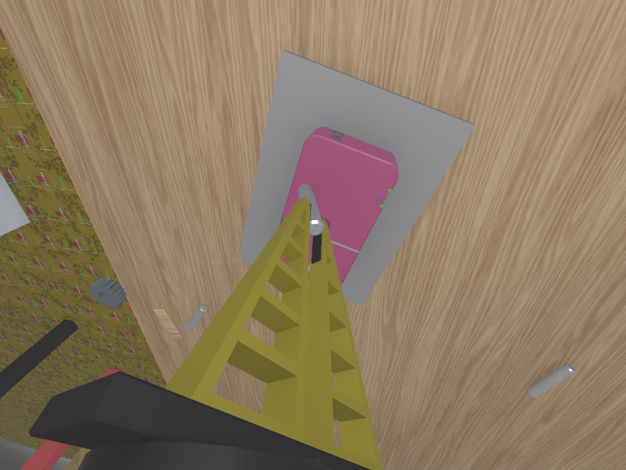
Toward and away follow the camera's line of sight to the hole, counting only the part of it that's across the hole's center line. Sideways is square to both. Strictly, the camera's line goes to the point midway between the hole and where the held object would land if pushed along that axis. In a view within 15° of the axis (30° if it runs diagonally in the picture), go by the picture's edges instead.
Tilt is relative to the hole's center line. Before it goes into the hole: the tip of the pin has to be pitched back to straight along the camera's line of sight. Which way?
Toward the lens
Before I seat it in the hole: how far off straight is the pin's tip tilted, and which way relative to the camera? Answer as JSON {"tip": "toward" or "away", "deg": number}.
{"tip": "away", "deg": 6.9}
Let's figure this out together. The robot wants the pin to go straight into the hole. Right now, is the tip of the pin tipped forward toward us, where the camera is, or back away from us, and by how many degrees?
Back away from us, 6.9 degrees.
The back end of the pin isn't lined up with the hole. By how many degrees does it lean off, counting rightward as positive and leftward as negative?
+17.1°
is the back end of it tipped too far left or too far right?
right
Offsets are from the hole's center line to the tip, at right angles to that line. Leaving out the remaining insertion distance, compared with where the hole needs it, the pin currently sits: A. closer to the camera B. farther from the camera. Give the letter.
A
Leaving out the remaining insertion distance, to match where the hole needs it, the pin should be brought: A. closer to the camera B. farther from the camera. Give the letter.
B
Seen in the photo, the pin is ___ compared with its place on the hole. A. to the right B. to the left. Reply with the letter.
B
